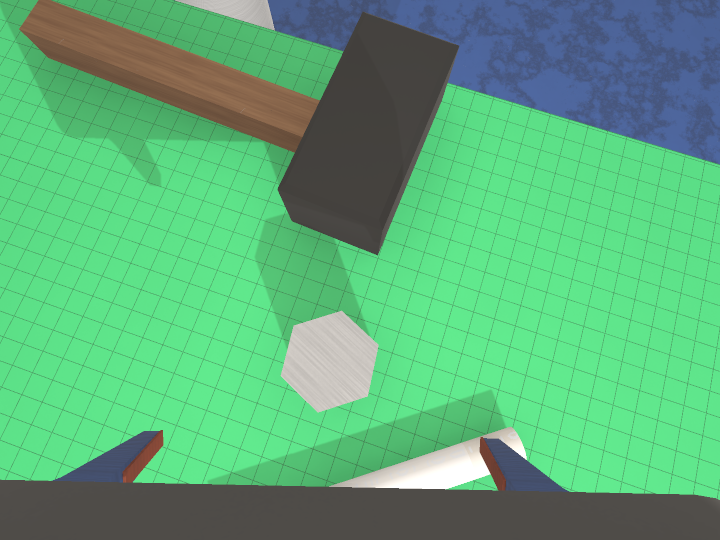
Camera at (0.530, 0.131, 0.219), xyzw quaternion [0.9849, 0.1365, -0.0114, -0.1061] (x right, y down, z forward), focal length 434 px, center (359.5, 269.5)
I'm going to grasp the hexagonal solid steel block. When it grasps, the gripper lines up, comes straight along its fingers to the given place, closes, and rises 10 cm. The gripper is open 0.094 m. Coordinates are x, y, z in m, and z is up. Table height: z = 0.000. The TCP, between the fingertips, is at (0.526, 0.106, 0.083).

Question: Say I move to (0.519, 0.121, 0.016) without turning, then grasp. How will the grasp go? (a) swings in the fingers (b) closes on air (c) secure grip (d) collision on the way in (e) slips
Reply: c

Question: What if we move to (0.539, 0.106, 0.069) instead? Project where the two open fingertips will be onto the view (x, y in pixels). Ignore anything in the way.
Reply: (219, 443) and (508, 449)

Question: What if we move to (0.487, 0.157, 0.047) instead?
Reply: (157, 269) and (389, 274)
